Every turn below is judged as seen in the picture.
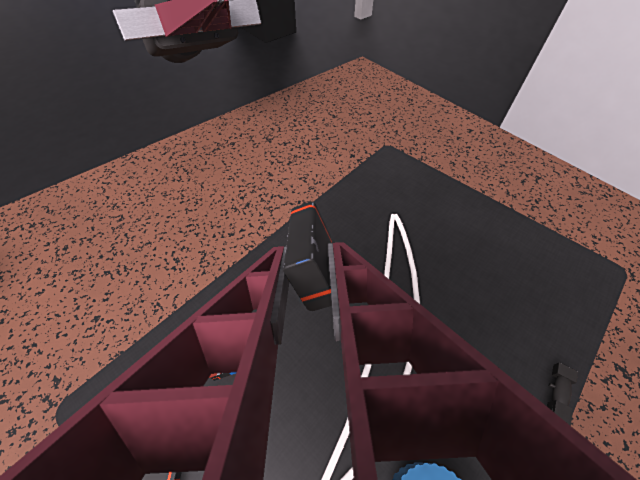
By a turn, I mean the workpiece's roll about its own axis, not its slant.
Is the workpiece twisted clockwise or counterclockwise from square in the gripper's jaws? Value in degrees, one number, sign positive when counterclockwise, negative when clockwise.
18
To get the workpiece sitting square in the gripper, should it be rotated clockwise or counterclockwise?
Clockwise
